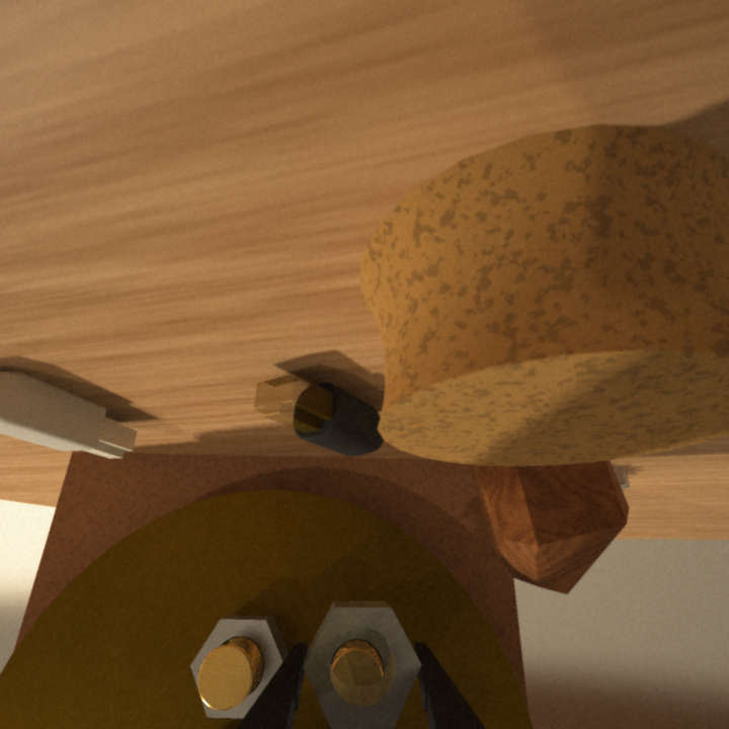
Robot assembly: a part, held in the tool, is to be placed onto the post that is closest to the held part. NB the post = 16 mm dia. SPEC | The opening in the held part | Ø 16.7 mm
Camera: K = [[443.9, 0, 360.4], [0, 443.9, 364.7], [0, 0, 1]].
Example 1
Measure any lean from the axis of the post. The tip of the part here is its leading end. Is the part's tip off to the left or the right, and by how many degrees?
The left, 4.1°

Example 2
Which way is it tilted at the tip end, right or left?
left

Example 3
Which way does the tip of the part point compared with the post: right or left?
Left

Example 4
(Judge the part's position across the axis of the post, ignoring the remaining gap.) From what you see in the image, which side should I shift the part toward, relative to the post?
The left

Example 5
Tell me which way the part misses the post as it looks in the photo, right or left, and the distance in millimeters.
Right, 0.8 millimeters

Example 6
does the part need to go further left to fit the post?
yes

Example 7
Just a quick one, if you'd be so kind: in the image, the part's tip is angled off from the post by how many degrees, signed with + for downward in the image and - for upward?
-3.0°

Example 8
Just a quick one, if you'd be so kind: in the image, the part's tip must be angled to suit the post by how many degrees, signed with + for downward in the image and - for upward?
+3.0°

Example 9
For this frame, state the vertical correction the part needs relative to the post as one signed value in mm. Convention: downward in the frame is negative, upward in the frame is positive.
-7.3 mm

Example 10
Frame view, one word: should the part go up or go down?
down

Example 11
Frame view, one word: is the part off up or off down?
up
